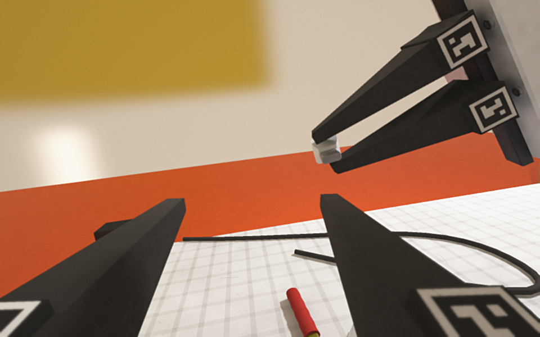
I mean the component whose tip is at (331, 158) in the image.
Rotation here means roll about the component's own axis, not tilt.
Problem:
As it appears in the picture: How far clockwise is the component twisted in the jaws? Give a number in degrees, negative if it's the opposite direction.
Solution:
17

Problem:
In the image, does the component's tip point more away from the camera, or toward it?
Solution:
toward
